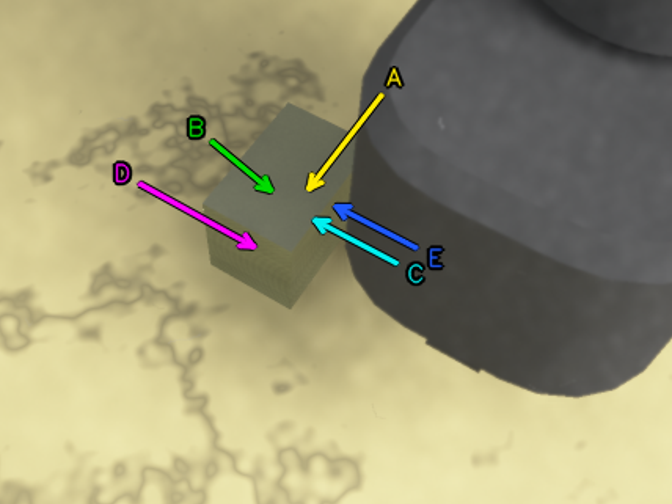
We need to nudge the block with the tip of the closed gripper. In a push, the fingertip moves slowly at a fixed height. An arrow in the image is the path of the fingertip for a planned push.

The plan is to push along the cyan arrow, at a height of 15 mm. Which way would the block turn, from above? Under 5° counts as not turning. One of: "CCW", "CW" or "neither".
neither
